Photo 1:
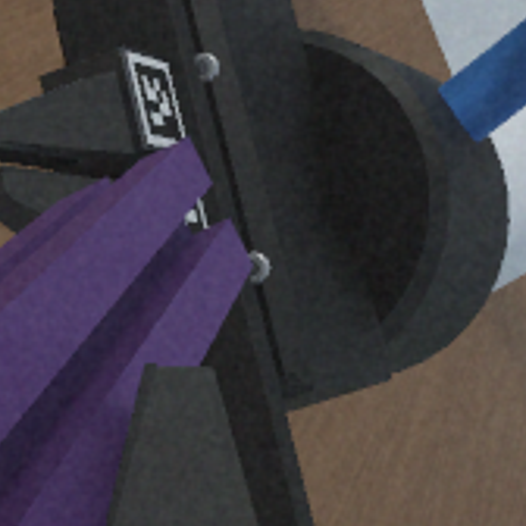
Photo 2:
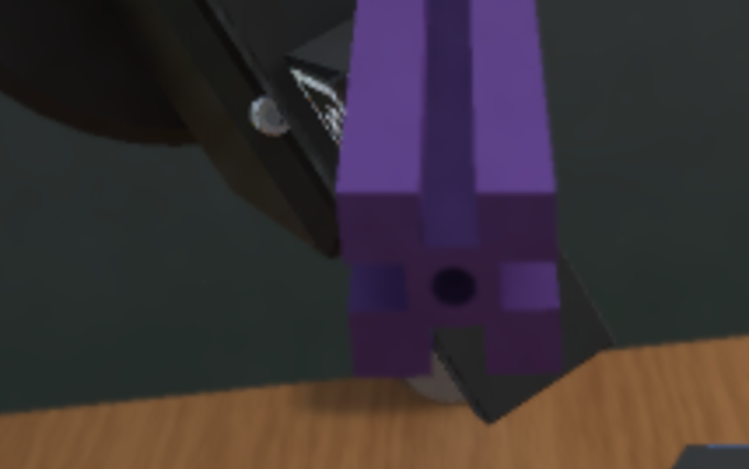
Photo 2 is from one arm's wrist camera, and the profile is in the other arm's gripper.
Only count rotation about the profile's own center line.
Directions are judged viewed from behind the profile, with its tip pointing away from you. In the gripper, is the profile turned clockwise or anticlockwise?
anticlockwise
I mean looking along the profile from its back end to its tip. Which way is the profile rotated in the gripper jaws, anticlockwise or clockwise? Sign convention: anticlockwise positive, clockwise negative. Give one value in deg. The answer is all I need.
25
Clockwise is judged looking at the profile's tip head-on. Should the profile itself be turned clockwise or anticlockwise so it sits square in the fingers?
anticlockwise
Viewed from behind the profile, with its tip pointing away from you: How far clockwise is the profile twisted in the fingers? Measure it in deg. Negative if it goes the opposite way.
-25
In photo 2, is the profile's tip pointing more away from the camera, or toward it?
toward
